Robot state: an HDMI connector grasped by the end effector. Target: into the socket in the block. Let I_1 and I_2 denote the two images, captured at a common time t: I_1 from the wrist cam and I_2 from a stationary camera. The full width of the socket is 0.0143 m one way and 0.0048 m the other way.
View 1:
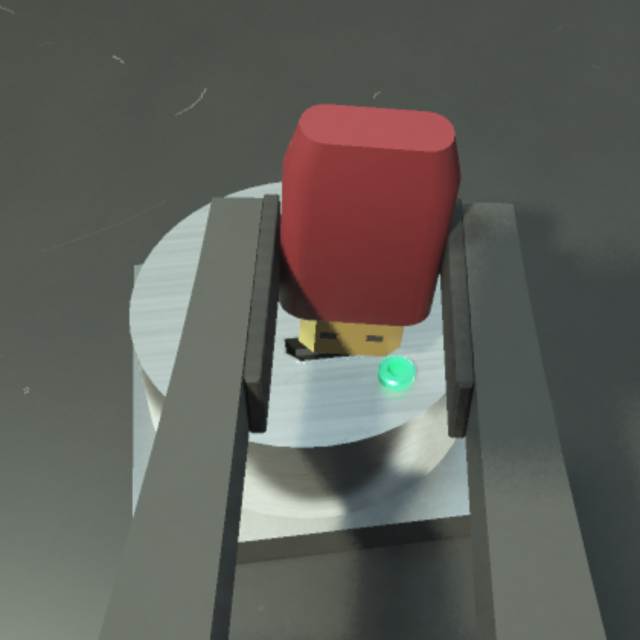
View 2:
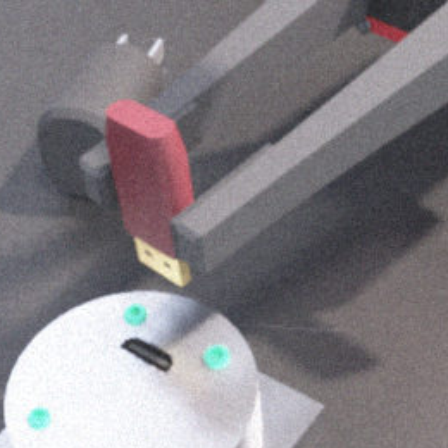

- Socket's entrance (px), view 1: (330, 346)
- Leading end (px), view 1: (349, 342)
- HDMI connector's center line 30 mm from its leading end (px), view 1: (369, 188)
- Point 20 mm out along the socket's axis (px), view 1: (329, 259)
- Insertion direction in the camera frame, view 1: [-0.01, 0.65, 0.76]
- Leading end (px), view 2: (167, 268)
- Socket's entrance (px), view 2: (147, 352)
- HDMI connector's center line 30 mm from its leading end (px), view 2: (147, 157)
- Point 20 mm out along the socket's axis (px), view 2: (134, 296)
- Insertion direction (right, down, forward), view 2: [0.18, 0.56, 0.81]
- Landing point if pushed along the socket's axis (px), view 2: (176, 314)
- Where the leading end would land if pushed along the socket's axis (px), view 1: (348, 410)

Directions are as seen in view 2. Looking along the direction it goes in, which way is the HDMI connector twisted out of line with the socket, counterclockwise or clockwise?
It's twisted 9° clockwise out of line.

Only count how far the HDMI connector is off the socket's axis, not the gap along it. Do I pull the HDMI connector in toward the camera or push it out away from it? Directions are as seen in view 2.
Pull it in toward the camera, 9.5 mm.

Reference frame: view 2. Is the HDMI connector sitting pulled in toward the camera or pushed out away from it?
Pushed out away from the camera, 9.5 mm.

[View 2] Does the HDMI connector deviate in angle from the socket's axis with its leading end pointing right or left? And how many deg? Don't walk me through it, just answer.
0 deg

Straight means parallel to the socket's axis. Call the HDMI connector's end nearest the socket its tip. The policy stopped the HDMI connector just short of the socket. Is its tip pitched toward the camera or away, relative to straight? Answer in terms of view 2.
Its tip is pitched toward the camera.

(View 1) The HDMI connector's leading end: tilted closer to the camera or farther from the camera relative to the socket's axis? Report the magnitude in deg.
Farther, 3 deg
